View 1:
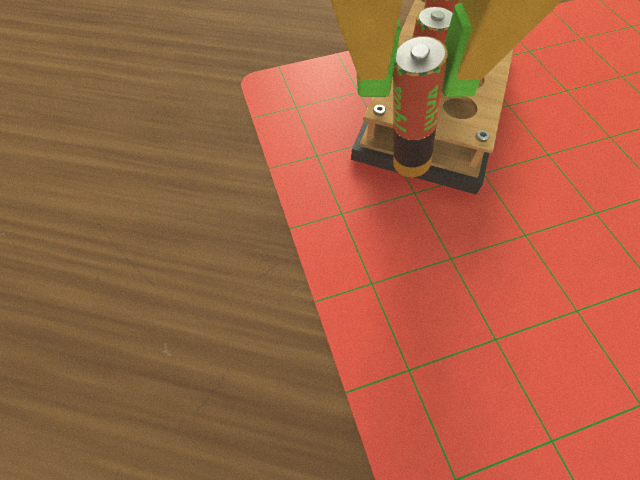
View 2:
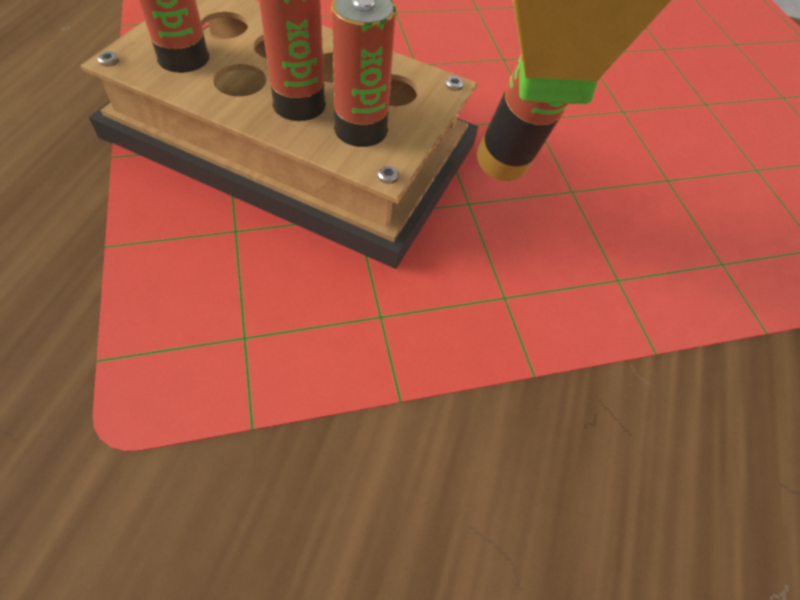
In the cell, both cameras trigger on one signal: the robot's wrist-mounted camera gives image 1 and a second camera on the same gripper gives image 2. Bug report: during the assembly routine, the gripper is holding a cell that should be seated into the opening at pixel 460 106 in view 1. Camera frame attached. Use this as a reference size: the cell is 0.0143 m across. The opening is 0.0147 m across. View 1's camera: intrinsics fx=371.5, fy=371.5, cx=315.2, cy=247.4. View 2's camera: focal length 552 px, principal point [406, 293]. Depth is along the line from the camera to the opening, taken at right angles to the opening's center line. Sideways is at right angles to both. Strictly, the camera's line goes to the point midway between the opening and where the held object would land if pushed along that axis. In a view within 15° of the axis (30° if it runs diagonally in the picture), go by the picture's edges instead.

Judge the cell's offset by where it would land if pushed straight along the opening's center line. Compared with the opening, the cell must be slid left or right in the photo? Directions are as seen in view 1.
Right
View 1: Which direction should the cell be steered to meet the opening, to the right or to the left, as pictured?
It should be steered to the right.
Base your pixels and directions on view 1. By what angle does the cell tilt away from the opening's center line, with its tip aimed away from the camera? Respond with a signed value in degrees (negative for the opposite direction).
9
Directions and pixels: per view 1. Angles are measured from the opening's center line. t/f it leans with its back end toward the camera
true
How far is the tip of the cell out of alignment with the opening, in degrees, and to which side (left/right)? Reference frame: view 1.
7 degrees, right
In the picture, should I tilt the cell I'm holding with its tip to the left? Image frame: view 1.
Yes
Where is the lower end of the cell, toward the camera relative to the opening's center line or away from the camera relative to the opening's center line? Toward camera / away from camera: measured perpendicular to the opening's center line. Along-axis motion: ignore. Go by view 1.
Toward
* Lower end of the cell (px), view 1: [412, 162]
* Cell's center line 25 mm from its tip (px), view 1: [415, 118]
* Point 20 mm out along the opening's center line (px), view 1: [477, 65]
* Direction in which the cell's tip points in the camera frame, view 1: [0.19, 0.37, 0.91]
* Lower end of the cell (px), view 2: [502, 159]
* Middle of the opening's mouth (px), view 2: [393, 89]
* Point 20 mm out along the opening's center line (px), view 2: [398, 24]
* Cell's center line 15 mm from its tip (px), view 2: [522, 122]
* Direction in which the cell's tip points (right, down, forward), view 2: [-0.16, 0.37, 0.91]
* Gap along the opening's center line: 1.5 mm
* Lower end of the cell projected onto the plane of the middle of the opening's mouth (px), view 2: [501, 163]
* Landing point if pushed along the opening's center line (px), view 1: [411, 164]
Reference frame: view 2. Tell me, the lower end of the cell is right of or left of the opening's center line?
Right
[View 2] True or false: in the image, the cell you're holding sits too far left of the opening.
False
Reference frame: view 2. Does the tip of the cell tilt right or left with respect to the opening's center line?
Left
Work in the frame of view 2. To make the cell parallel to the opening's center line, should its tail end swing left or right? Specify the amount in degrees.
Left, 6°
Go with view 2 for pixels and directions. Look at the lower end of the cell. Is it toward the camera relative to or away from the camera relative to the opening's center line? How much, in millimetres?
Toward, 22.7 mm
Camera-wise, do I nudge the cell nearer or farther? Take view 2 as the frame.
farther
